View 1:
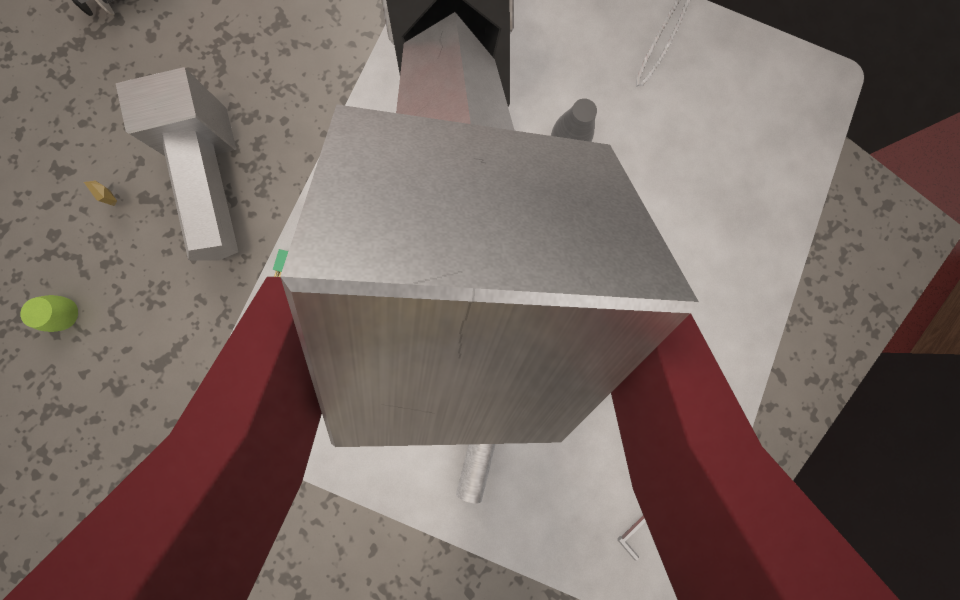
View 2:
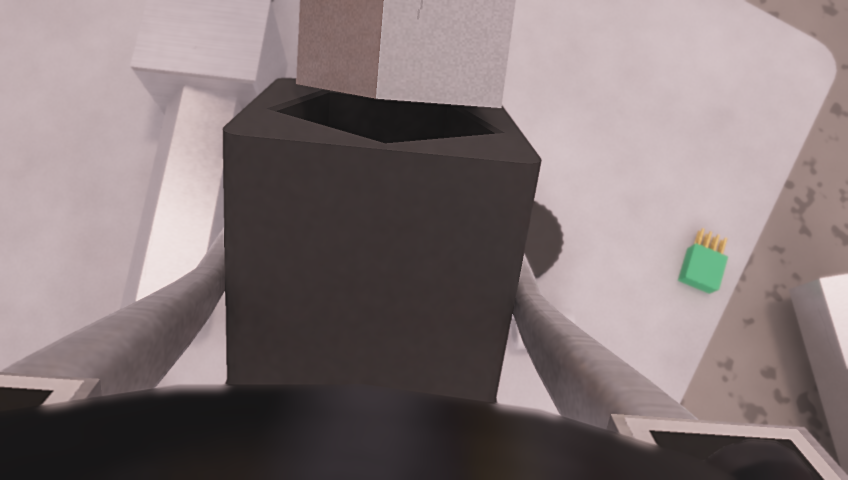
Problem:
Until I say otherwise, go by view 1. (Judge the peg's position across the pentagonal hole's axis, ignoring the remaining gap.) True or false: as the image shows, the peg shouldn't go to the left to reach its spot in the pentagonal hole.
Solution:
True
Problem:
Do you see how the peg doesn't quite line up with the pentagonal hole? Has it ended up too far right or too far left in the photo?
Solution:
It's ended up too far left.
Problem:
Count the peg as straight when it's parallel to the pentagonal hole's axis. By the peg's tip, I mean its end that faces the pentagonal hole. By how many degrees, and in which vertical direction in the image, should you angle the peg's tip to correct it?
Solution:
7° down
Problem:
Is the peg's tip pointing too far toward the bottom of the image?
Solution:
No
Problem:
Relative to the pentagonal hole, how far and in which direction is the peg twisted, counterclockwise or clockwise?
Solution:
It's twisted 14° clockwise.
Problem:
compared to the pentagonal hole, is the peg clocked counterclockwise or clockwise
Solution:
clockwise
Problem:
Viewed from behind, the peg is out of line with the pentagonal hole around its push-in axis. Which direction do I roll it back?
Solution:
Counterclockwise
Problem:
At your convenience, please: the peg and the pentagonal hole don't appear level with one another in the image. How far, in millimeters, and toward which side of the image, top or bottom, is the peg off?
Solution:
Toward the bottom, 4.5 mm
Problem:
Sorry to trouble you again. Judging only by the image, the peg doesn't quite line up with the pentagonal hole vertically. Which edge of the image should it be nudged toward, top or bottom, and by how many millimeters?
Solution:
Top, 4.5 mm
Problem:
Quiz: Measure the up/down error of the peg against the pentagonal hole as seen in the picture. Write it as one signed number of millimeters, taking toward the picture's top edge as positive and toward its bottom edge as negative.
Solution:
-4.5 mm
